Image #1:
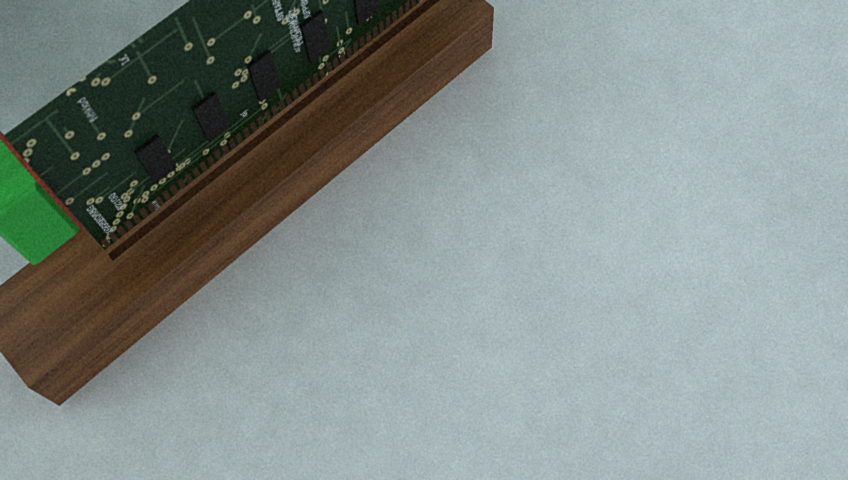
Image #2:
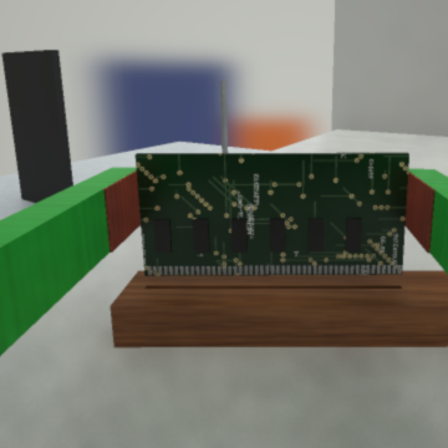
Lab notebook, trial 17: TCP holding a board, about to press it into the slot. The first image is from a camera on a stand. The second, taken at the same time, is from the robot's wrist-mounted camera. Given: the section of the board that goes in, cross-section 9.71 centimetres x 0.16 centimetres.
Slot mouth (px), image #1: (282, 120)
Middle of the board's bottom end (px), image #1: (278, 109)
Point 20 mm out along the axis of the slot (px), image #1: (265, 71)
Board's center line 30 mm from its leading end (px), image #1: (252, 28)
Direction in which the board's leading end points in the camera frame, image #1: [0.04, 0.39, 0.92]
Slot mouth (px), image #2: (274, 286)
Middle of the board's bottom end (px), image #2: (274, 274)
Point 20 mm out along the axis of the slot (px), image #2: (274, 237)
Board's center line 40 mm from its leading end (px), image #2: (273, 172)
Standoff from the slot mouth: 5 mm
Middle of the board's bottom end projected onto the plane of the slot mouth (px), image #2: (274, 286)
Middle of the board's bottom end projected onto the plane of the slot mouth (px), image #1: (282, 121)

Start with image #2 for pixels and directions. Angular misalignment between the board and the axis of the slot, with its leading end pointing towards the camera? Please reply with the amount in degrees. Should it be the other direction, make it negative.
0

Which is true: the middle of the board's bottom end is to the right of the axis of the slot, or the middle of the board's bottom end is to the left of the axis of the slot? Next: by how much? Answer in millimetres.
0 mm

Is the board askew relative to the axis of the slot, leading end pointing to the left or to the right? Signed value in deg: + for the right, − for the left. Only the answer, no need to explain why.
0
